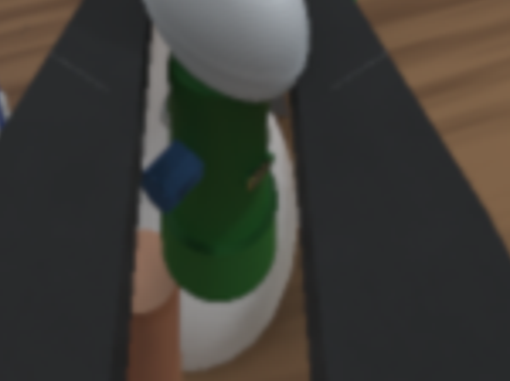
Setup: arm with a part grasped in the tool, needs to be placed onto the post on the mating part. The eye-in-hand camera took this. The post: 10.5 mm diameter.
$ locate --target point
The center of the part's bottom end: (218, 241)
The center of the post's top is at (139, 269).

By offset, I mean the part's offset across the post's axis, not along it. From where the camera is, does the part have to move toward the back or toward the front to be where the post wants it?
back
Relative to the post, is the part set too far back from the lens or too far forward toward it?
Too far forward toward the lens, 1 mm.
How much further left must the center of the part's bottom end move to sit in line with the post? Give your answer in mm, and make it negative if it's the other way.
+10
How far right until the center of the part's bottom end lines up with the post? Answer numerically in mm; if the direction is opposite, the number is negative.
-10
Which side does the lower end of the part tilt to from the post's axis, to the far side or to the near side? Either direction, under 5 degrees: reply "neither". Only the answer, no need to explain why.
neither
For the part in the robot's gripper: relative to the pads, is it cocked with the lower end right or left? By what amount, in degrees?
0 degrees
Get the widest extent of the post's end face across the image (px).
86 px
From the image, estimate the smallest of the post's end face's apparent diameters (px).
78 px
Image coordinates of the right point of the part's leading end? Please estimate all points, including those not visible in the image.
(276, 237)
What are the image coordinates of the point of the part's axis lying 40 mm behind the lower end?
(218, 2)
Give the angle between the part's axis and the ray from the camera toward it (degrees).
33 degrees
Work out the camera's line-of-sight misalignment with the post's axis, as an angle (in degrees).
33 degrees
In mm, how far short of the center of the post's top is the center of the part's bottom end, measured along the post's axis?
6 mm
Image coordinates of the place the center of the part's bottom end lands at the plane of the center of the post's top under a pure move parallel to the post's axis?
(218, 272)
